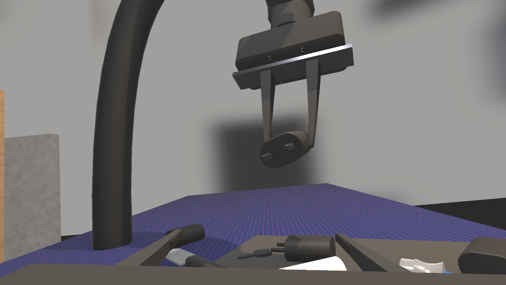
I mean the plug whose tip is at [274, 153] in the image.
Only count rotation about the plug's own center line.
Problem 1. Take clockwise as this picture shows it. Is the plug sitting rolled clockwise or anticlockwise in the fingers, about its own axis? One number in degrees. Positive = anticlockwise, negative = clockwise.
17
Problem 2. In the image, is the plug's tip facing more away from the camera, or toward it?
Toward
